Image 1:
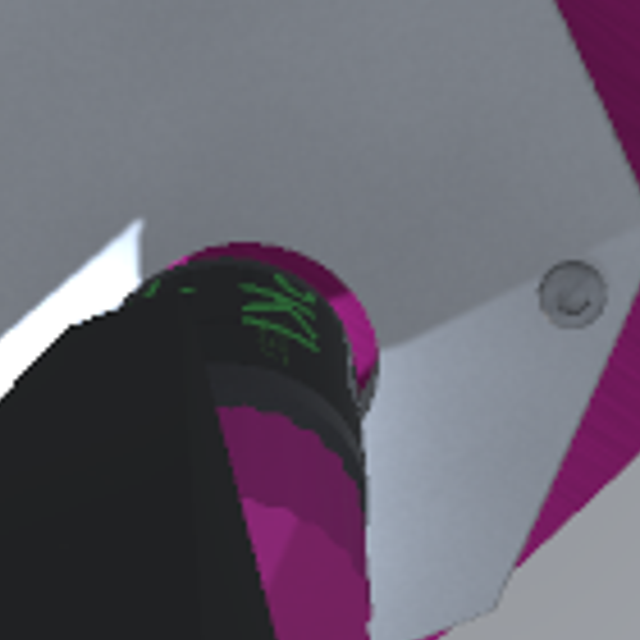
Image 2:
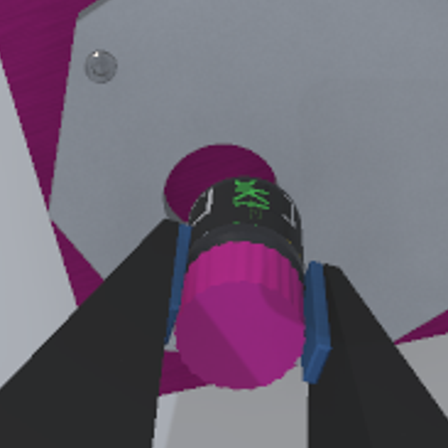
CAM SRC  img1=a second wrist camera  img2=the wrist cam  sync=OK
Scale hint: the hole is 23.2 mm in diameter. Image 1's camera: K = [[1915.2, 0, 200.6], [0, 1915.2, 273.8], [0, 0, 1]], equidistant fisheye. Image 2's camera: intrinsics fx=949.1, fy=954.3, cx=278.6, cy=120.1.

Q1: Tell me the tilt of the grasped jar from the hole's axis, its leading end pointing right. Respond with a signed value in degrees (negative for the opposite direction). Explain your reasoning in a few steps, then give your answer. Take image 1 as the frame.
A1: Leading end at (225, 362)
10 mm back along its center line: (224, 422)
If it were straight, that would be at (216, 413)
The difference has a component of 9.1 px right
At about 12.57 px/mm, that's 9.1 / 12.57 = 0.7 mm
Its rear end leans asin(0.7 / 10) = 4° that way, so its leading end points left
=> -4
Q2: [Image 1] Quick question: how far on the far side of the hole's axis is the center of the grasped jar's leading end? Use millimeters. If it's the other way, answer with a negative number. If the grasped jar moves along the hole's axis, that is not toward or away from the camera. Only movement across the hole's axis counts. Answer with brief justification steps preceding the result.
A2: Image 1: leading end at (225, 362), hole at (248, 364)
Image 2: leading end at (244, 222), hole at (221, 197)
Let g be the gap along the axis, d the offset away from image 1's camera, and s the offset to the right in image 1
s ≈ -2.0 mm
In image 1 it looks 0.1 mm out along the axis: 0.42 g + 0.91 d + 0.01 s = 0.1
In image 2 it looks 5.4 mm out along the axis: 0.46 g - 0.7 d + 0.54 s = 5.4
Solving: g = 8.4 mm, d = -3.7 mm
=> -3.7
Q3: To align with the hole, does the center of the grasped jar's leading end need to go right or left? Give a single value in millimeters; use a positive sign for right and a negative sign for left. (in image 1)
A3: 2.0
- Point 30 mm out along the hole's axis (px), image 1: (224, 529)
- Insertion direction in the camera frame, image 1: [0.08, -0.37, 0.93]
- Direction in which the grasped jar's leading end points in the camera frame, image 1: [0.02, -0.44, 0.90]
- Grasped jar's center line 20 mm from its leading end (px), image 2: (242, 278)
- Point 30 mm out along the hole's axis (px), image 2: (231, 278)
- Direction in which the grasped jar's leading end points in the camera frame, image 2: [-0.01, -0.39, 0.92]
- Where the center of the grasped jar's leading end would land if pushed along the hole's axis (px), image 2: (241, 202)
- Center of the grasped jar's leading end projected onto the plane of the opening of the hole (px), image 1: (232, 323)
